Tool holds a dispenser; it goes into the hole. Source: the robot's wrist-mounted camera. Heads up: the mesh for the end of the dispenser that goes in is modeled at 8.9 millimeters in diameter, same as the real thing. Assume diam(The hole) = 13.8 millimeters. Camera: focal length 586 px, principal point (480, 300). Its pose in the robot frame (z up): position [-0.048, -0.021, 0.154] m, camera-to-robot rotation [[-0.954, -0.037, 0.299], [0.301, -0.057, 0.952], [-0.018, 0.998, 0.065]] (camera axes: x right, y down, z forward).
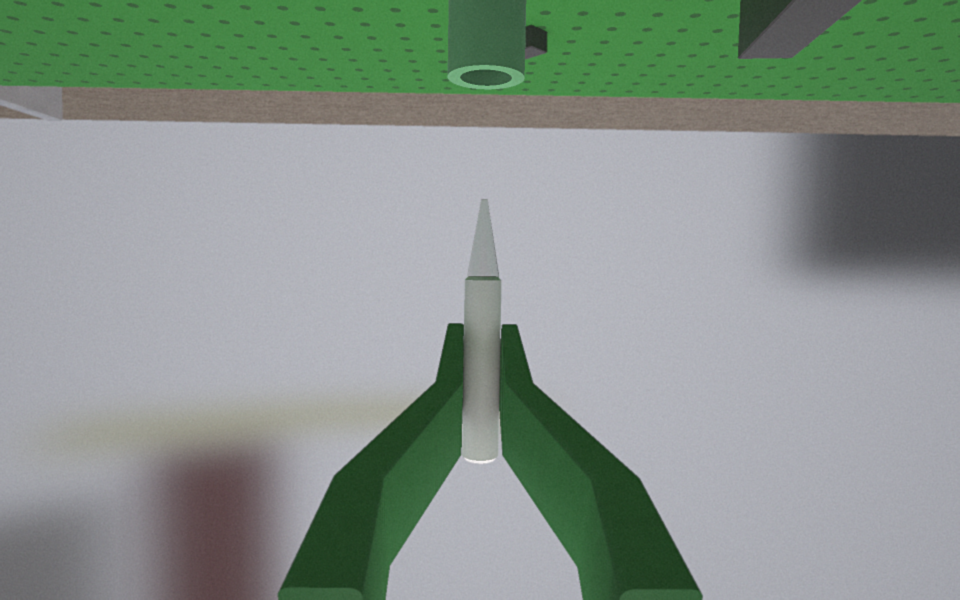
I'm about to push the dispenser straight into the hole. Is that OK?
Yes. It's lined up and straight, so slide it straight in.

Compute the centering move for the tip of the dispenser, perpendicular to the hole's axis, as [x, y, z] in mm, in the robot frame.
[0.1, -0.5, 0.0]

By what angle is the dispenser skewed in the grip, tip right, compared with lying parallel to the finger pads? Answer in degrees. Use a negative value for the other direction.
0

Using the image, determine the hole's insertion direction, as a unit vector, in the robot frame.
[0.00, 0.00, -1.00]

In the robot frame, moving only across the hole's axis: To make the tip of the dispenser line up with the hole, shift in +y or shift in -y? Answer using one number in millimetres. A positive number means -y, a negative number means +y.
0

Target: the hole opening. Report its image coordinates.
(485, 78)

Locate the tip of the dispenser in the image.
(484, 199)

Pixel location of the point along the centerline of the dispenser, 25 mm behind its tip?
(482, 291)

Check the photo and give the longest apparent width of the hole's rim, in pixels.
52

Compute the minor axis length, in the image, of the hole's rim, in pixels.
16

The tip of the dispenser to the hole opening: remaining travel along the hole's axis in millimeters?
32 mm

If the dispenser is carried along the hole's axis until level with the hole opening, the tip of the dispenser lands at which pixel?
(486, 78)

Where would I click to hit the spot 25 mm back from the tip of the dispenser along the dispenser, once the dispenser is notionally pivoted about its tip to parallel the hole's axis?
(482, 291)

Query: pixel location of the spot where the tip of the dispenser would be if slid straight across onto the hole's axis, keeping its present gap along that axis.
(483, 199)
